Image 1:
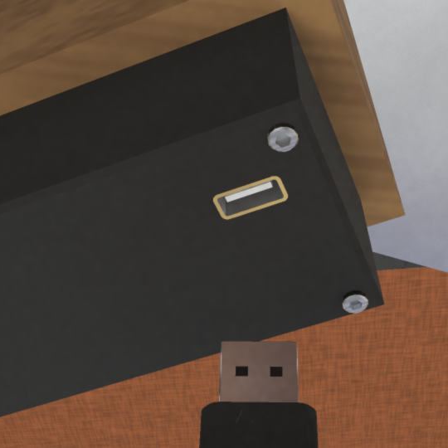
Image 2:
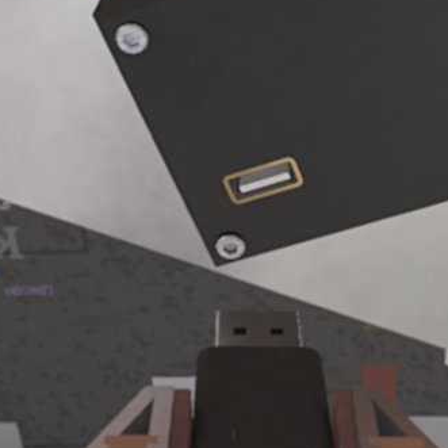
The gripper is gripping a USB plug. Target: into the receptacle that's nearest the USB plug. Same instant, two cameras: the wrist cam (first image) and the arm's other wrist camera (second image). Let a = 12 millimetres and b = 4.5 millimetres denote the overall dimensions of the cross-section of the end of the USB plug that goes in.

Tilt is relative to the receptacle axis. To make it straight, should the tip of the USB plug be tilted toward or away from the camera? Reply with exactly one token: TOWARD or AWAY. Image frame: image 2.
TOWARD

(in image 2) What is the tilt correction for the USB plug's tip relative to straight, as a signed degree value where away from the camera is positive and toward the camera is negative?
-9°

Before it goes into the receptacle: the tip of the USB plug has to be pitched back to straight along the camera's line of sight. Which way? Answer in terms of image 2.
Toward the lens

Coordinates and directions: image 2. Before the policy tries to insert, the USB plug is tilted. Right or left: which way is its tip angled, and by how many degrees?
Left, 2 degrees

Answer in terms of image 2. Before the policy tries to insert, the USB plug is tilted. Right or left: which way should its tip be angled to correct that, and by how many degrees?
Right, 2 degrees

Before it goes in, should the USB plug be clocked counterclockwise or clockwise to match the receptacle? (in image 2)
counterclockwise
